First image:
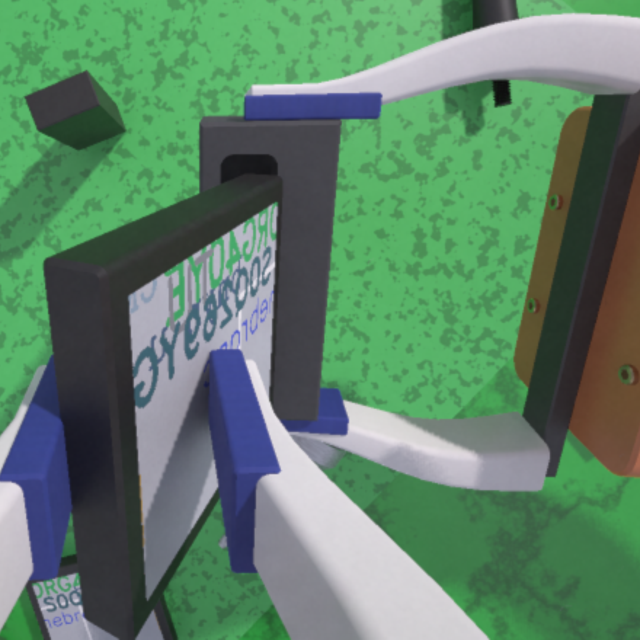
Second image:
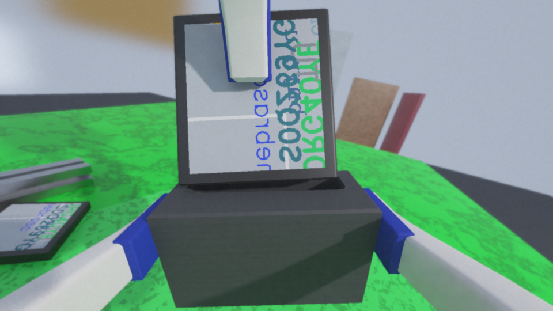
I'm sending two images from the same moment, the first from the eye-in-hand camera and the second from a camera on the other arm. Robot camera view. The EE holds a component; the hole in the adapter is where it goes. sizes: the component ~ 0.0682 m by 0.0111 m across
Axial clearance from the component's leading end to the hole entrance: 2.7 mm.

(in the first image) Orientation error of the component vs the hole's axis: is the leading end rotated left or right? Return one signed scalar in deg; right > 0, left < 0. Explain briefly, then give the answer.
Leading end at x=258, y=299
50 mm back along its center line: x=168, y=394
If it were straight, that would be at x=282, y=405
The difference has a component of 111.1 px left
At about 5.42 px/mm, that's 111.1 / 5.42 = 20.5 mm
Its tail end leans asin(20.5 / 50) = 24° that way, so its leading end points right
Answer: 24

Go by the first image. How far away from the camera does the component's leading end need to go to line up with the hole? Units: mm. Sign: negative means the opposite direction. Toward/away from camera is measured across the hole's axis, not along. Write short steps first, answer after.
The first image: leading end at x=258, y=299, hole at x=245, y=286
The second image: leading end at x=258, y=181, hole at x=265, y=183
Let g be the gap along the axis, d the offset away from the first image's camera, and s the offset to the right in the first image
s ≈ 2.8 mm
In the first image it looks 4.1 mm out along the axis: 0.36 g + 0.93 d - 0.03 s = 4.1
In the second image it looks 0.8 mm out along the axis: 0.88 g - 0.07 d - 0.48 s = 0.8
Solving: g = 2.7 mm, d = 3.4 mm
Answer: -3.4

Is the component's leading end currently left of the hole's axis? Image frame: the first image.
no

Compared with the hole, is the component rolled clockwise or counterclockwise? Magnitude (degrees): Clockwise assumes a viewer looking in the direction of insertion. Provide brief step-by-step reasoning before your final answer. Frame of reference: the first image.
Across its leading end, its midline runs from x=242, y=296 to x=275, y=302
Matched to the hole, that would run from x=242, y=296 to x=275, y=302
So it's rolled about 0°
Answer: 0°

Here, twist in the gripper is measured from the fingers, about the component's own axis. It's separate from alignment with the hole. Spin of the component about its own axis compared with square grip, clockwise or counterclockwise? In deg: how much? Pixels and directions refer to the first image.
0°
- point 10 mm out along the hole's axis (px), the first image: x=248, y=300
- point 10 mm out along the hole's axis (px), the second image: x=264, y=163
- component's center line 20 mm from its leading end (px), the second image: x=257, y=137
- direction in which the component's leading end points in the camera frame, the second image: [0.05, 1.00, -0.03]
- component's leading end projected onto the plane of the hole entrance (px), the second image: x=259, y=187
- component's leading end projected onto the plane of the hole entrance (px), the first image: x=258, y=296

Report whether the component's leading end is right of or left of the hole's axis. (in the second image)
left

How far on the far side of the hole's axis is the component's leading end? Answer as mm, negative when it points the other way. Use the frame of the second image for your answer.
-3.2
